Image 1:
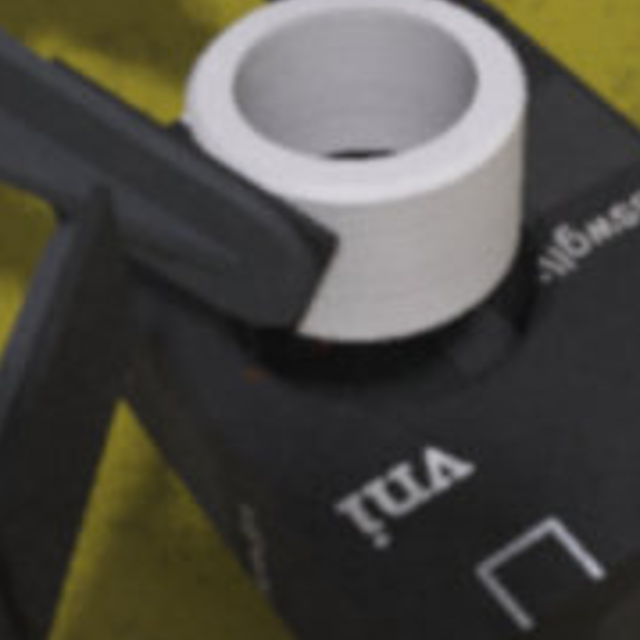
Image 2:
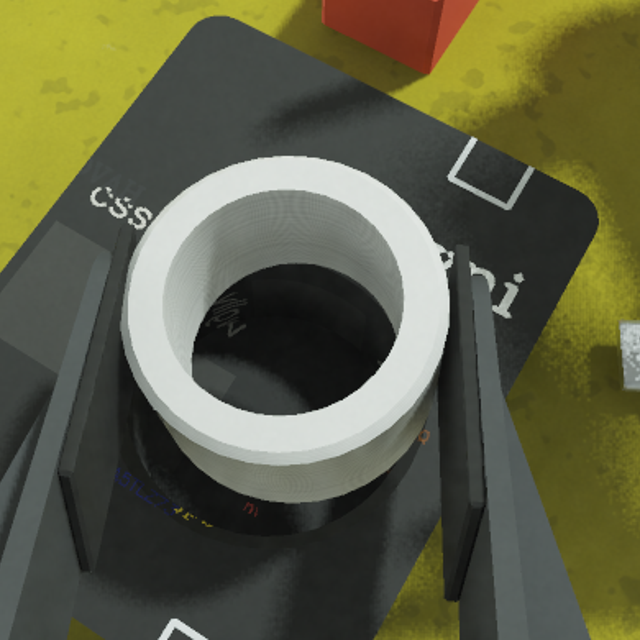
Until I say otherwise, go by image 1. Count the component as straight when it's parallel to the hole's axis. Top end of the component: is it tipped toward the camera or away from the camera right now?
away
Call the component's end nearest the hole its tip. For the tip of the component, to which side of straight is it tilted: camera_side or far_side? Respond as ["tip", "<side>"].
["tip", "camera_side"]
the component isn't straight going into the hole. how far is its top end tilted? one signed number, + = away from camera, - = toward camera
+4°
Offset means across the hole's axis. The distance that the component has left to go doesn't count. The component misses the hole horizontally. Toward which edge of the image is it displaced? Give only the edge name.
left
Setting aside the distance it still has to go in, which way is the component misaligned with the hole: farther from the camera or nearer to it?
Nearer
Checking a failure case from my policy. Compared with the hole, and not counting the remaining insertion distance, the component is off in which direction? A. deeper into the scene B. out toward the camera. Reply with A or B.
B
